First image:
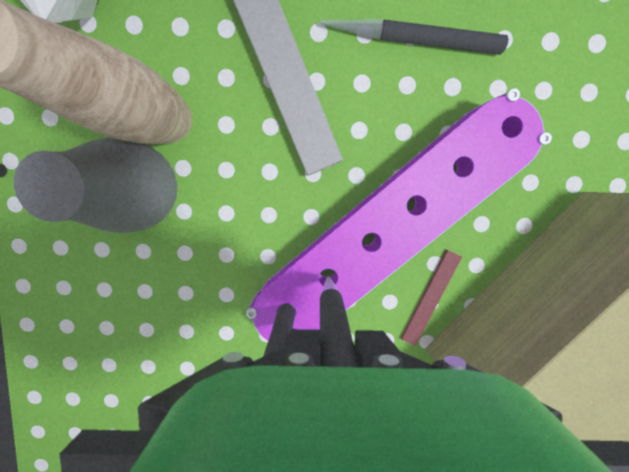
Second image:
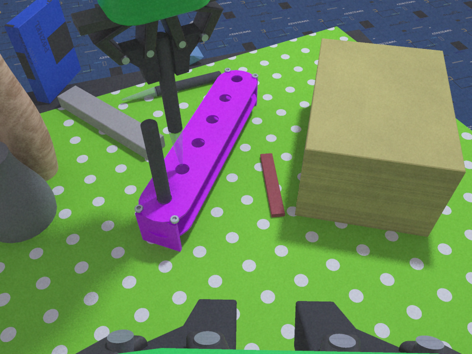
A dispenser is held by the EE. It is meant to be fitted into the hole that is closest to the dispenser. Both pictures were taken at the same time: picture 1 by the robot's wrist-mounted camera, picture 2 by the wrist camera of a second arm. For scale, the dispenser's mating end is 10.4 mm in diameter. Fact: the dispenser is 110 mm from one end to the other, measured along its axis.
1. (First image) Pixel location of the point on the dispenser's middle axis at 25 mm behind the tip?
(330, 291)
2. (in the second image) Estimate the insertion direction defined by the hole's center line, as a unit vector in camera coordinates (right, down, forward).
[0.01, 0.66, 0.75]
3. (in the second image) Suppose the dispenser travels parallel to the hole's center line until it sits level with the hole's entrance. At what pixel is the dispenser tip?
(181, 168)
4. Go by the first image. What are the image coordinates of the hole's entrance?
(328, 278)
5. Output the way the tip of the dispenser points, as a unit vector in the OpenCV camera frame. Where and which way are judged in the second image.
[0.03, 0.68, 0.73]
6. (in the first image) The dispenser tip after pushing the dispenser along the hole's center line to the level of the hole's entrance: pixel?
(328, 276)
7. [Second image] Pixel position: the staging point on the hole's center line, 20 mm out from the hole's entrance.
(179, 151)
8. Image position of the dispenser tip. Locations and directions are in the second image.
(181, 164)
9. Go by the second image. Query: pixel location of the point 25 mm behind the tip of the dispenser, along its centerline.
(177, 141)
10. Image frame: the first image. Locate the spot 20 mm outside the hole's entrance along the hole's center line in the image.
(329, 289)
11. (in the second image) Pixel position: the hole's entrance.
(182, 169)
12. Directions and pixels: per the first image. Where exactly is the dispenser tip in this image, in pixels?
(328, 278)
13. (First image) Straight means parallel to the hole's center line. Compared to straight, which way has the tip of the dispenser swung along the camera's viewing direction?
Away from the camera
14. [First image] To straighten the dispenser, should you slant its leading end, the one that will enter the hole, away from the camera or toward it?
toward
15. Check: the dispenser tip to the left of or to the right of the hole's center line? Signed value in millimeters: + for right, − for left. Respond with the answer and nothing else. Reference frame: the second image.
-0.2
